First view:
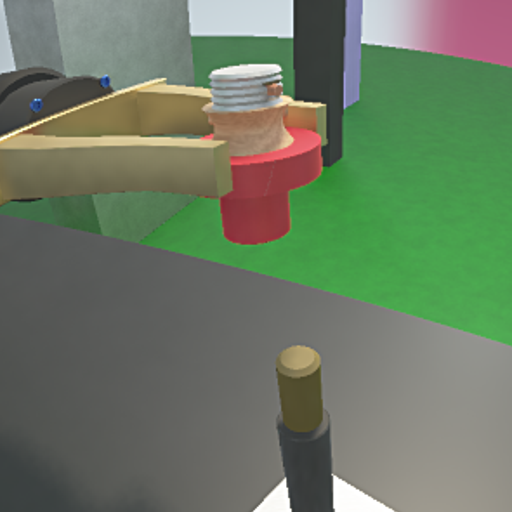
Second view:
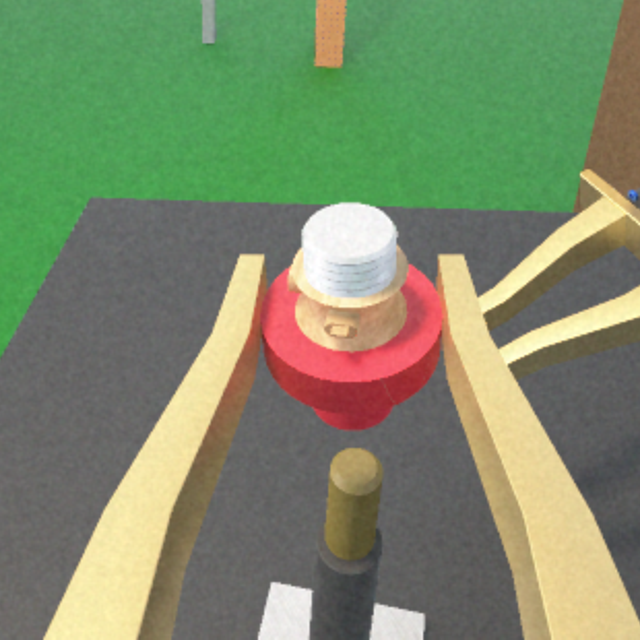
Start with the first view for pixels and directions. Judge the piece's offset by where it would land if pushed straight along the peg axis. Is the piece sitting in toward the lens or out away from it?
out
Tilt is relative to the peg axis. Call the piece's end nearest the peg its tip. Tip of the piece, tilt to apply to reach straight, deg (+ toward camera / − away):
-6.1°
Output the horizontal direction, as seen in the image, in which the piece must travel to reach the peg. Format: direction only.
right
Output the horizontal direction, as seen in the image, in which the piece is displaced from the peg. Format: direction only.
left
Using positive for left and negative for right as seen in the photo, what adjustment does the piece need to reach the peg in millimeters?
-9.7 mm
